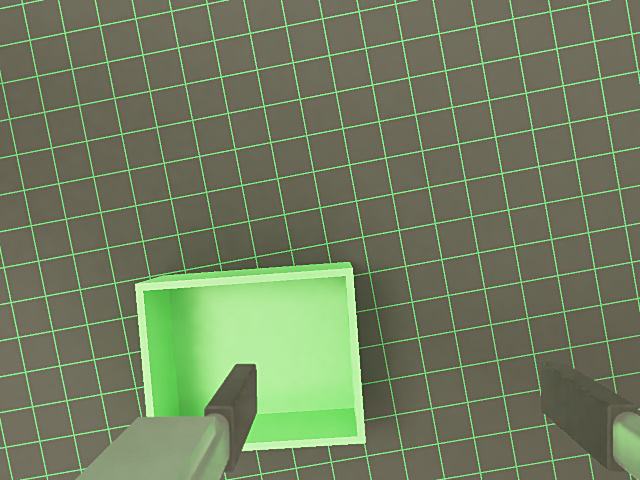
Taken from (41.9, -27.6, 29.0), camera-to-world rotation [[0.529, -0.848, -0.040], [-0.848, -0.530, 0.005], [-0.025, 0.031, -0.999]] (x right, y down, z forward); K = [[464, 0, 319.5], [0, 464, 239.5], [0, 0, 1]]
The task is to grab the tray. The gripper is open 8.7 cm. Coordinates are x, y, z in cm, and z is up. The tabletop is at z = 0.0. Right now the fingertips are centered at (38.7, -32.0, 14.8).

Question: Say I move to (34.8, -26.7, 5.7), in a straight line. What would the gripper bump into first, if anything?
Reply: Nothing
